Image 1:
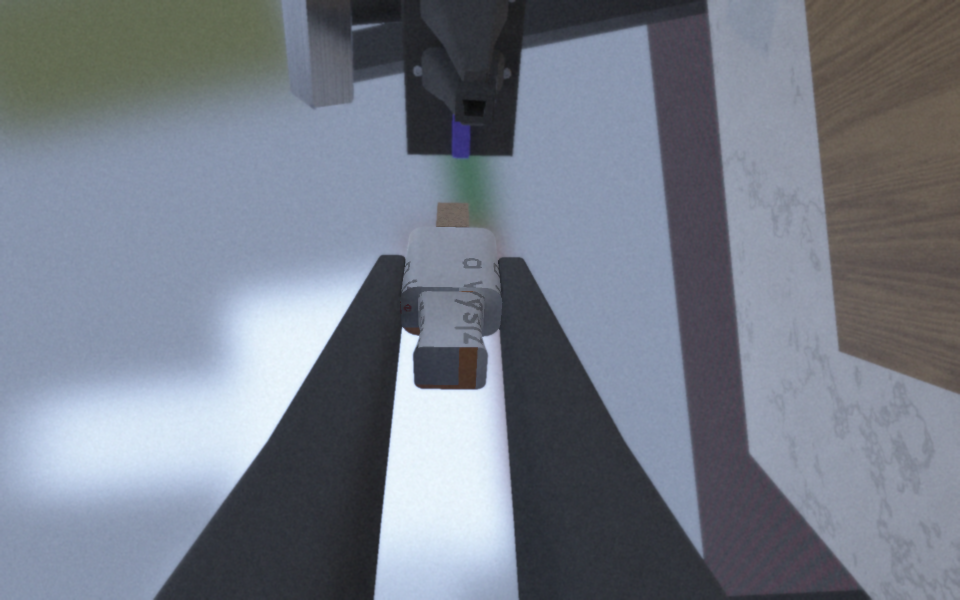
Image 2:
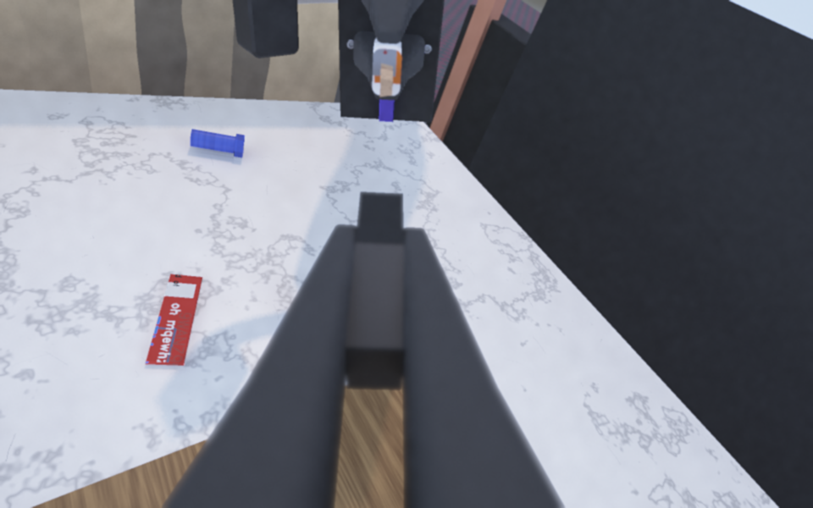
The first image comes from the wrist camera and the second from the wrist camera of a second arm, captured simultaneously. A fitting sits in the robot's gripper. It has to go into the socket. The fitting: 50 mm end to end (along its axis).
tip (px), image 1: [452, 211]
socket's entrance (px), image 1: [474, 108]
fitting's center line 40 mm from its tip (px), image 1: [451, 326]
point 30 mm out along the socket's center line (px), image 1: [467, 143]
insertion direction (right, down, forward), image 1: [0.06, -0.60, 0.80]
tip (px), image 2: [386, 87]
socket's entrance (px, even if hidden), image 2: [380, 213]
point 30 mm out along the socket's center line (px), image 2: [383, 147]
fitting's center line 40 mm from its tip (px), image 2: [387, 55]
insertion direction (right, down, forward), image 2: [0.02, 0.68, -0.73]
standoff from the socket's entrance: 69.6 mm
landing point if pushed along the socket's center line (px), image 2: [381, 212]
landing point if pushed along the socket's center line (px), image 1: [473, 109]

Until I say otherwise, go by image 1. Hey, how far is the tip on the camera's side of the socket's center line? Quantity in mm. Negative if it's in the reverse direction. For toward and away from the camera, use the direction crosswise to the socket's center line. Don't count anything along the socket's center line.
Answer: -0.2

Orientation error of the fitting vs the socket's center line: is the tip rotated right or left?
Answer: left

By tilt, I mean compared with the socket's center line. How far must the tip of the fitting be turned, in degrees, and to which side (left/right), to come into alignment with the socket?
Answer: 5 degrees, right
